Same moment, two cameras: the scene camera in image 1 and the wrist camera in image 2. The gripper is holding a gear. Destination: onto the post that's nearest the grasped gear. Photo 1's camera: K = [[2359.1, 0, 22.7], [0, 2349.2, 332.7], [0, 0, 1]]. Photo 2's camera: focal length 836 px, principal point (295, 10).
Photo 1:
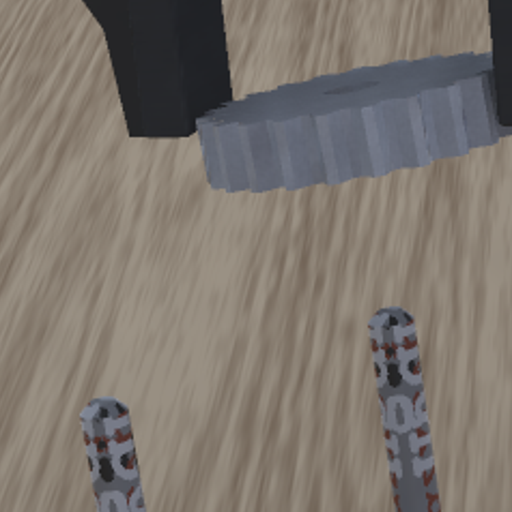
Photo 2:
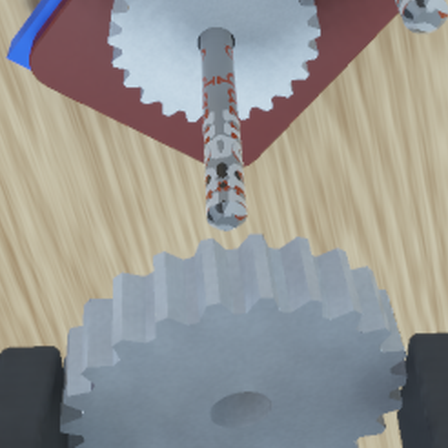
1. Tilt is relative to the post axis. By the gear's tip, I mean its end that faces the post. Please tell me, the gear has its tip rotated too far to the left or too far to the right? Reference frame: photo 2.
Too far to the left.

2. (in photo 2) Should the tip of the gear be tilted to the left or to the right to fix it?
The tip should be tilted to the right.

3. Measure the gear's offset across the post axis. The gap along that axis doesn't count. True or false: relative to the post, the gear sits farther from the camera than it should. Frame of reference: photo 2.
False
